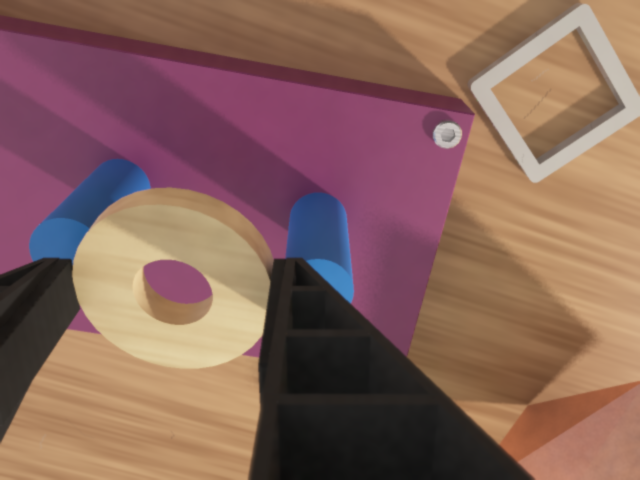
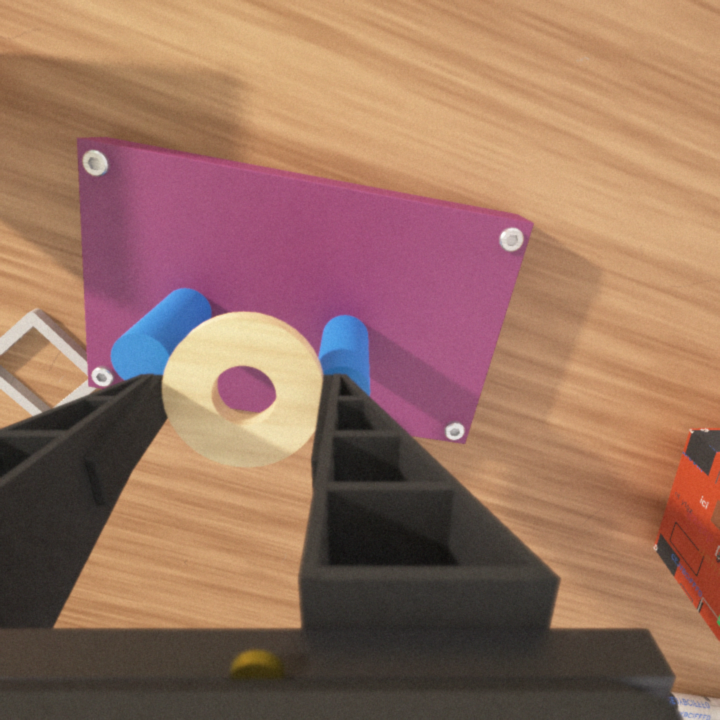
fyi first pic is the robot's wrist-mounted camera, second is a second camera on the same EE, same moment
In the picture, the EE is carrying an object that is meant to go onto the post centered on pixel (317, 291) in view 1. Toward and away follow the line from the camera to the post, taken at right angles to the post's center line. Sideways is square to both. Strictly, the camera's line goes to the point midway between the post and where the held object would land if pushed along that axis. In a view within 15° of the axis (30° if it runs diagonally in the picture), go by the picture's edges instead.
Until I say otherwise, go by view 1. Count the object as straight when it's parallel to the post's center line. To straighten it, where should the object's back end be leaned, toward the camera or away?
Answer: It should be leaned toward the camera.

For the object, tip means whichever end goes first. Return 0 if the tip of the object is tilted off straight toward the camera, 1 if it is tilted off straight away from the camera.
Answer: 0

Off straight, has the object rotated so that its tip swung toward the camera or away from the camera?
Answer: Toward the camera

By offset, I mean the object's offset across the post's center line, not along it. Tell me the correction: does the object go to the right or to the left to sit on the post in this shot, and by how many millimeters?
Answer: To the right, 26 millimeters

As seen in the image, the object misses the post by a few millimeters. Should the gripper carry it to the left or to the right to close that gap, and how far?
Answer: To the right, 26 mm

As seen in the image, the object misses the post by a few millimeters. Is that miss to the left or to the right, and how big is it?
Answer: To the left, 26 mm

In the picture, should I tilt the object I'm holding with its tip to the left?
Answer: Yes
